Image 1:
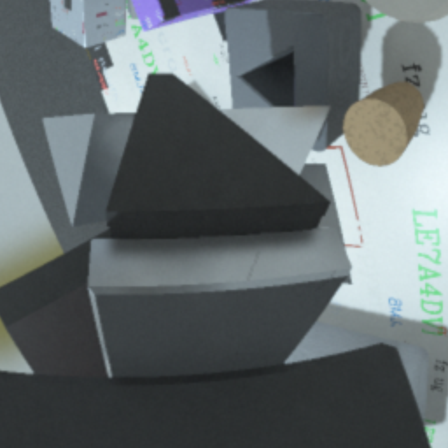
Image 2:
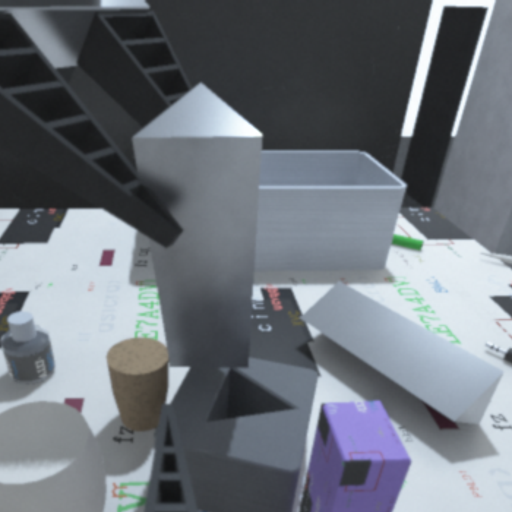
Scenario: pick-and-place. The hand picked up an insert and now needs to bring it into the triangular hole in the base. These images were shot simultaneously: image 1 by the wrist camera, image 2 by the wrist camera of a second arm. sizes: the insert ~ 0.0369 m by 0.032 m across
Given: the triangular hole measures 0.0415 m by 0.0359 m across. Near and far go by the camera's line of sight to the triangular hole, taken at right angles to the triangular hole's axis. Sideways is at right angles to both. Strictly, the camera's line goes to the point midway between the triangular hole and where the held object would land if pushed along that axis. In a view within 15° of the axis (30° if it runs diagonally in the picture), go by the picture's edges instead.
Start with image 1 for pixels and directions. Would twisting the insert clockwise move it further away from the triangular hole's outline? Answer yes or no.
Yes
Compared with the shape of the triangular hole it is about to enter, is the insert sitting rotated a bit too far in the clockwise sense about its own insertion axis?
Yes
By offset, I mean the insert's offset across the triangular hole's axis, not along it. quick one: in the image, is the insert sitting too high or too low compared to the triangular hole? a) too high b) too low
b
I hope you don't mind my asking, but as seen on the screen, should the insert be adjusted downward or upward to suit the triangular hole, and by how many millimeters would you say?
Upward, 25.6 mm
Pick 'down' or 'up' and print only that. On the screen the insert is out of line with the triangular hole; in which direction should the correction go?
up
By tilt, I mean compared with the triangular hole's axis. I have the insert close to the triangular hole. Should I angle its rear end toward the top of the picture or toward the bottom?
Bottom
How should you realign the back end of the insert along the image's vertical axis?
Tilt it down
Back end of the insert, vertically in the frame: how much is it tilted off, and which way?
16°, up
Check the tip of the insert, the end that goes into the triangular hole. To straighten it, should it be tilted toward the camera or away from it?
Toward the camera
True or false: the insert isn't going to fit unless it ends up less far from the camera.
False
